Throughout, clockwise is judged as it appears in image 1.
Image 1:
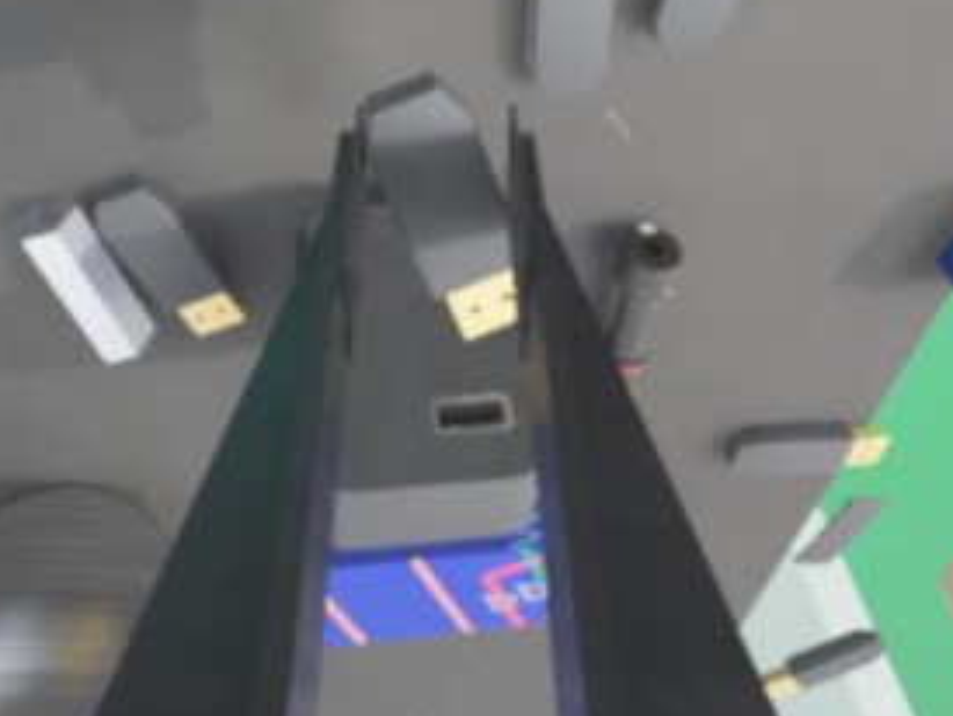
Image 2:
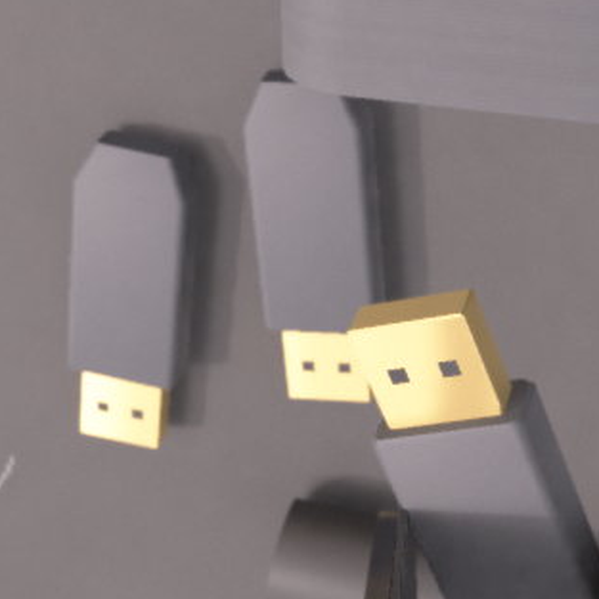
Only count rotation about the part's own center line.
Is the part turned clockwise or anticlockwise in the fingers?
Anticlockwise

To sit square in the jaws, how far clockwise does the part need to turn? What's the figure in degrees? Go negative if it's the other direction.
12
